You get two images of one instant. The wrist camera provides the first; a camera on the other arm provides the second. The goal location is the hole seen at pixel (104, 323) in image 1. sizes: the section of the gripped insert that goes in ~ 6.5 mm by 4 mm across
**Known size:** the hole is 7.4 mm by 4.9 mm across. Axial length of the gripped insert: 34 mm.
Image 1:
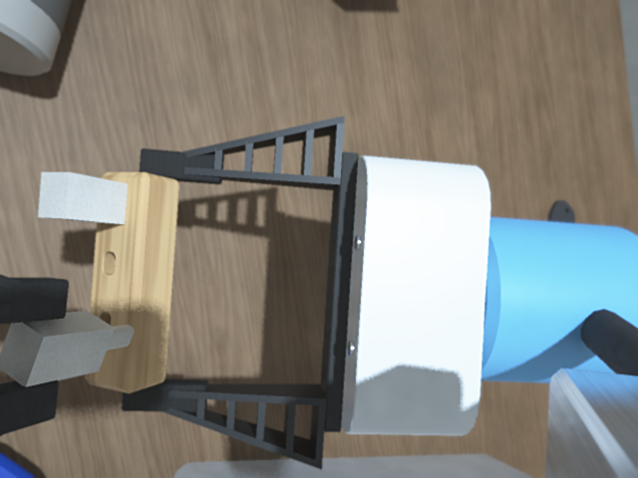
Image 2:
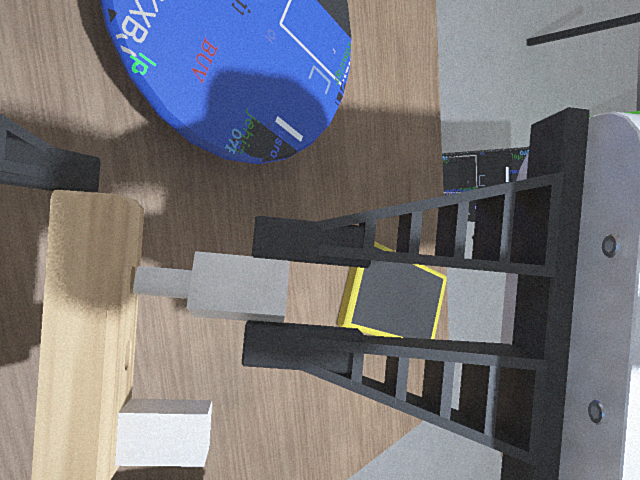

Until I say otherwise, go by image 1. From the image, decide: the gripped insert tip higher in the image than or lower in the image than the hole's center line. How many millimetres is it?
4.7 mm lower
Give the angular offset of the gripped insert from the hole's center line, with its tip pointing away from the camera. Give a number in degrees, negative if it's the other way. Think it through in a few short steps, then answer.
Tip at [127, 335]
30 mm back along its center line: [35, 349]
If it were straight, that would be at [32, 352]
The difference has a component of 2.9 px toward the camera
At about 2.88 px/mm, that's 2.9 / 2.88 = 1.0 mm
Its rear end leans asin(1.0 / 30) = 2° that way, so its tip points away from the camera
Answer: 2
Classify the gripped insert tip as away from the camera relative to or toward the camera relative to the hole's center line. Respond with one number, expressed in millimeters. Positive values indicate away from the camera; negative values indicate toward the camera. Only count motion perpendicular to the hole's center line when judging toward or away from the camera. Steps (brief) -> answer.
Image 1: tip at [127, 335], hole at [104, 323]
Image 2: tip at [136, 280], hole at [133, 280]
Let g be the gap along the axis, d the offset away from image 1's camera, and s the offset downward in image 1
s ≈ 4.7 mm
In image 1 it looks -5.9 mm out along the axis: 0.74 g + 0.68 d - 0.01 s = -5.9
In image 2 it looks 0.8 mm out along the axis: 0.97 g + 0.23 d - 0.08 s = 0.8
Solving: g = 4.4 mm, d = -13.4 mm
Answer: -13.4
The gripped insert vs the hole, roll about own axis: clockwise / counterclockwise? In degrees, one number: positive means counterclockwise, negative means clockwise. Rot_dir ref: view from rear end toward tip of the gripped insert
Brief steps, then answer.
Across its tip, its midline runs from [123, 345] to [130, 325]
Matched to the hole, that would run from [126, 346] to [128, 324]
So it's rolled about 18° clockwise
Answer: -18
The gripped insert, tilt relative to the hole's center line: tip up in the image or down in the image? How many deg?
1° down
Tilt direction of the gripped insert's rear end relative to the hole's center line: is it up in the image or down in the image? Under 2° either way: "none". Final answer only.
none
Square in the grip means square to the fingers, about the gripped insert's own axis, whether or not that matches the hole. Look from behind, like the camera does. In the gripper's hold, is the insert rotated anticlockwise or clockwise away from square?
It's rotated clockwise by 18 degrees.
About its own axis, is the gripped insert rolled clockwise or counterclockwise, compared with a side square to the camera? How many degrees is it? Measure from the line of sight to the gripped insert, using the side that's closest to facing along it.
32° clockwise
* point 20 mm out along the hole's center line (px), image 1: [46, 331]
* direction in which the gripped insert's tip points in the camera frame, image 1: [0.36, 0.08, 0.93]
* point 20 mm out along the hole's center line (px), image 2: [212, 284]
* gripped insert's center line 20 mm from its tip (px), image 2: [225, 287]
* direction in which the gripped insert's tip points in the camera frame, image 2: [-0.99, -0.09, -0.09]
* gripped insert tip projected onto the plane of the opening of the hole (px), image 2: [116, 279]
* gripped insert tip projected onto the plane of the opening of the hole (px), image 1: [138, 333]
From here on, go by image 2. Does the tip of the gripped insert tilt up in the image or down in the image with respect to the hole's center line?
up
